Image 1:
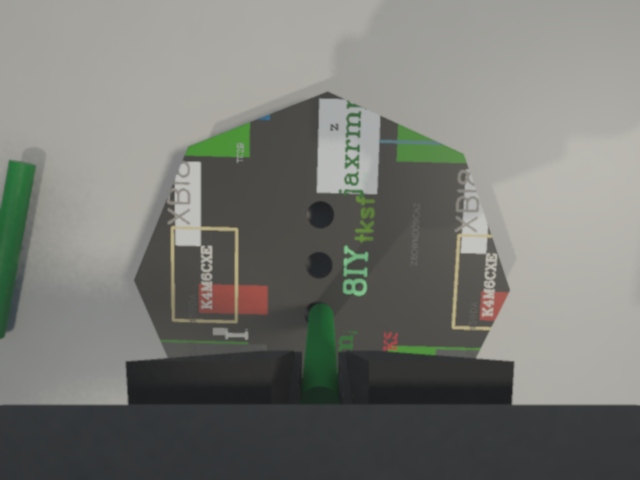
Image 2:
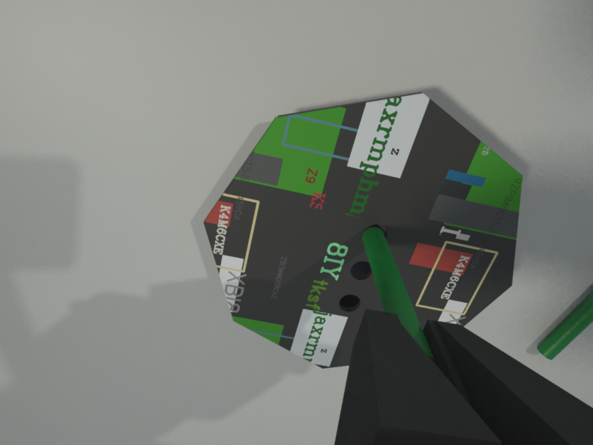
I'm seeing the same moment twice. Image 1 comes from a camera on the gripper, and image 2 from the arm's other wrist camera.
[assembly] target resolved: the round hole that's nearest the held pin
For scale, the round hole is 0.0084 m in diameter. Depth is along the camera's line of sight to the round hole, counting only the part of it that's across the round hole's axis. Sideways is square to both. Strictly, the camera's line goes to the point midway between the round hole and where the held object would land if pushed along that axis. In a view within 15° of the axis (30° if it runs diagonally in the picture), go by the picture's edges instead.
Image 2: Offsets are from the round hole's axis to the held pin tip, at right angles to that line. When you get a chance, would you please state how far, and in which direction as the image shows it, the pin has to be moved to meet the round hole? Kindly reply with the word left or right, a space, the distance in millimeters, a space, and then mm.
right 0.9 mm
